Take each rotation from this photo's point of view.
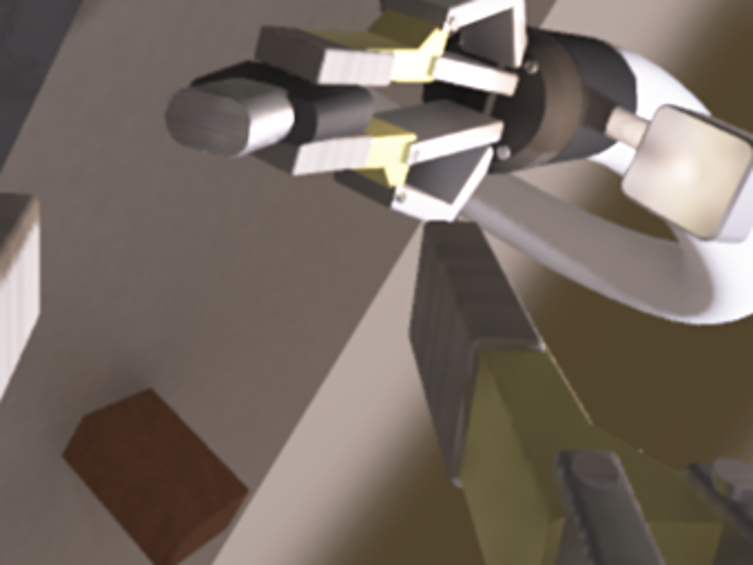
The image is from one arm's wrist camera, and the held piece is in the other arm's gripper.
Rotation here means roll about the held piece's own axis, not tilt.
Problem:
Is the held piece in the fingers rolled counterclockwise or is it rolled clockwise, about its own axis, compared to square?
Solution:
counterclockwise
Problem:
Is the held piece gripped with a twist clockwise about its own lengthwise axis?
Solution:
no
